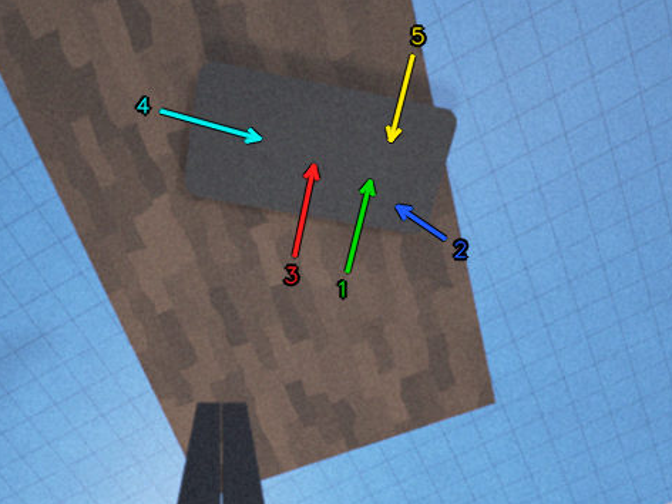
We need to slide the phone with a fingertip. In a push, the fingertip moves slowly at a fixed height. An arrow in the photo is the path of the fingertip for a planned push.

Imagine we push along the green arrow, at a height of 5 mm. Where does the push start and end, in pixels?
From (347, 271) to (370, 181)

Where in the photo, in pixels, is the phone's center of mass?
(317, 154)

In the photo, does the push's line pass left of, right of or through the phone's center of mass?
Right of it

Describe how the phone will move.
It slides, and turns counterclockwise by about 20° (seen from above).
